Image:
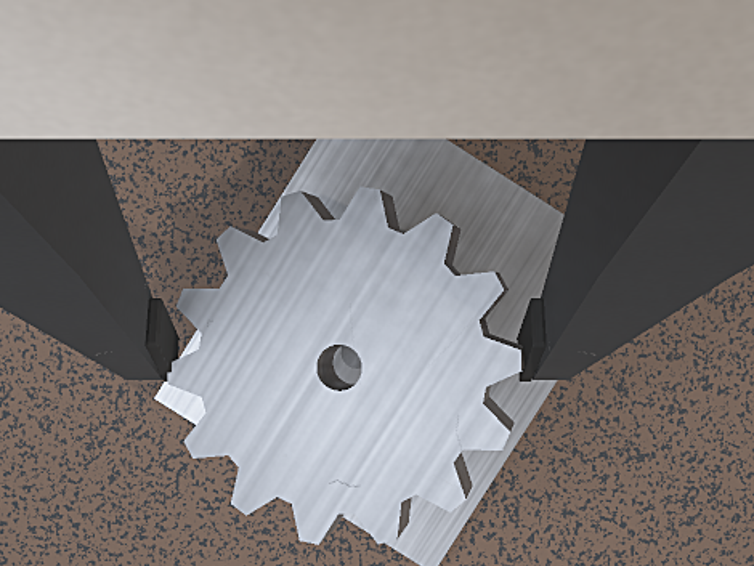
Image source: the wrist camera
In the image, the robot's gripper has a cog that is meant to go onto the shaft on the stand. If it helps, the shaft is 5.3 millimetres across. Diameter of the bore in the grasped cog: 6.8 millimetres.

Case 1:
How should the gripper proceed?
Tilt the cog's rear end 10° to the right, pivoting on its leading end. Shift the cog 0.0006 m toward the top of the picture. Then push it straight on.
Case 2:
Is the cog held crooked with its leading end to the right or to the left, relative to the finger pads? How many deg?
10° right
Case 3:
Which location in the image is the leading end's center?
(354, 362)
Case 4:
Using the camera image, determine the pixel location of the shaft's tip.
(356, 353)
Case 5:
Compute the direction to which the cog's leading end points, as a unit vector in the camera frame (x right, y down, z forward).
[0.18, -0.05, 0.98]
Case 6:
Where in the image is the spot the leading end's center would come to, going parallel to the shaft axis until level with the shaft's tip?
(355, 356)
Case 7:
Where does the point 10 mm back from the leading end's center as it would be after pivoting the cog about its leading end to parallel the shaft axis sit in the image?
(353, 366)
